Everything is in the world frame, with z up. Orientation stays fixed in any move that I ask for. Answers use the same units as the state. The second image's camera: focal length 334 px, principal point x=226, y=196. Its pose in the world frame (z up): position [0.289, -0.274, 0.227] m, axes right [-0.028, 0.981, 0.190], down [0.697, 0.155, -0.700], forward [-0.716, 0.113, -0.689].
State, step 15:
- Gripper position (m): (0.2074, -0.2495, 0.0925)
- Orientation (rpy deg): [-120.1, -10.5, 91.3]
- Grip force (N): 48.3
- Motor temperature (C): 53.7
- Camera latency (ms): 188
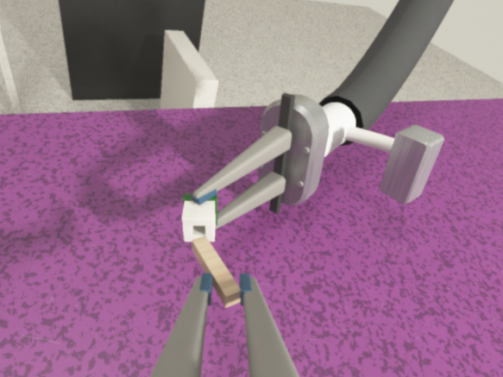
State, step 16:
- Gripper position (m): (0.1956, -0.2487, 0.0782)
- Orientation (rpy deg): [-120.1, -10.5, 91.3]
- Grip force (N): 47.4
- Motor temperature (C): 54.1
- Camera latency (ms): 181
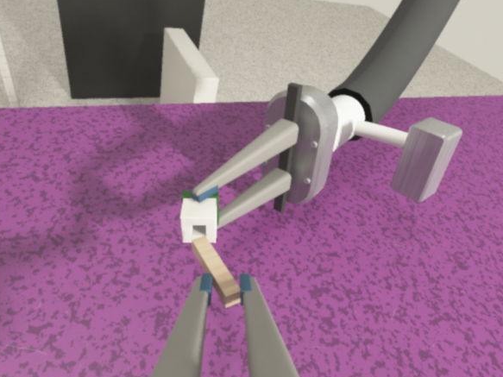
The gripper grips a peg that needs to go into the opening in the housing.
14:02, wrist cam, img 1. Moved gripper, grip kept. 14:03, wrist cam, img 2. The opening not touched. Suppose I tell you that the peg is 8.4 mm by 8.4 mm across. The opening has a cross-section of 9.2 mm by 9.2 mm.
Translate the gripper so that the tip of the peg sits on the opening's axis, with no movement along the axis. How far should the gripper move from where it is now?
(0.0003, -0.0008, -0.0022)

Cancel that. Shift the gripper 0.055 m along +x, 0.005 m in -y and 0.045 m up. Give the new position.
(0.2506, -0.2537, 0.1232)

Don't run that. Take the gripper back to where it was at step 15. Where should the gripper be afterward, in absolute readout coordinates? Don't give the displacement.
(0.2074, -0.2495, 0.0925)
